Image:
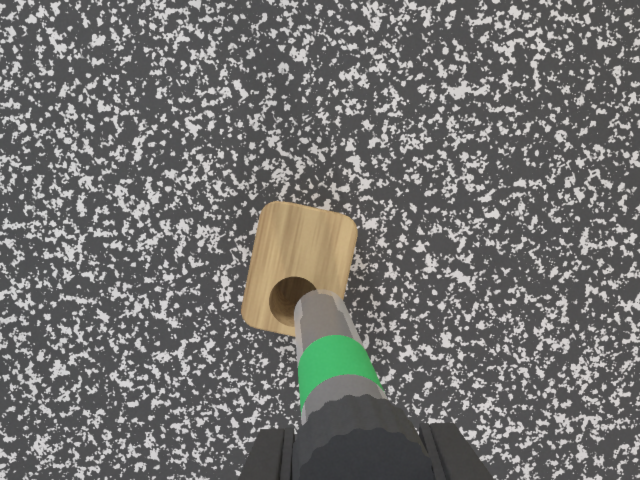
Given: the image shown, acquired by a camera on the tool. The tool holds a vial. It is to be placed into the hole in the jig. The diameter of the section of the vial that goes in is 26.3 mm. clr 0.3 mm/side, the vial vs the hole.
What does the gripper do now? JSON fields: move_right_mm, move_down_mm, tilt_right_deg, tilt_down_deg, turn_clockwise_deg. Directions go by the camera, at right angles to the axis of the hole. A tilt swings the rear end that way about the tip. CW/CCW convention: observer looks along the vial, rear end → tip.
{"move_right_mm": -13.7, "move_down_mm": -3.6, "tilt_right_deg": -6, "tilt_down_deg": -6, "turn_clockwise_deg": 0}
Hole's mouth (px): [294, 301]
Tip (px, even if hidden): [320, 314]
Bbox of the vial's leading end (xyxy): [296, 291, 343, 336]
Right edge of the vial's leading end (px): [343, 313]
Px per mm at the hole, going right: 1.9
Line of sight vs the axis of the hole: 14.3°

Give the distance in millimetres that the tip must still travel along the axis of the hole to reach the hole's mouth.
Hard to tell from nearly end-on: about 0 to 22 mm. A side view would settle it.
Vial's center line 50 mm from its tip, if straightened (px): [318, 350]
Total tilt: 8.3°
